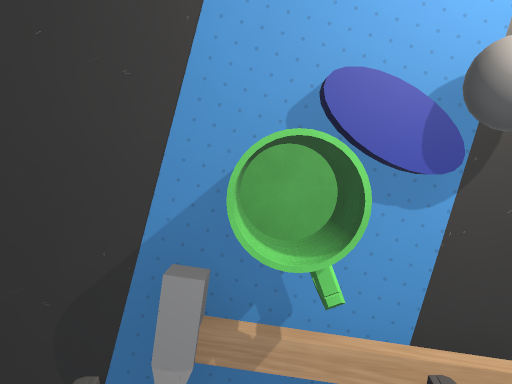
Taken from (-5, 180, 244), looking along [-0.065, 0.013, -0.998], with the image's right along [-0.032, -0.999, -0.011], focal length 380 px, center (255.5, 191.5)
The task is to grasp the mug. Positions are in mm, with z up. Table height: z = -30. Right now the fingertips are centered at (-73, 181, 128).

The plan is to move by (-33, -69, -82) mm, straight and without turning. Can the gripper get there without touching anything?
Yes.

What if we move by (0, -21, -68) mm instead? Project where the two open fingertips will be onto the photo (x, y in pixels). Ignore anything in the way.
(199, 302) and (407, 301)
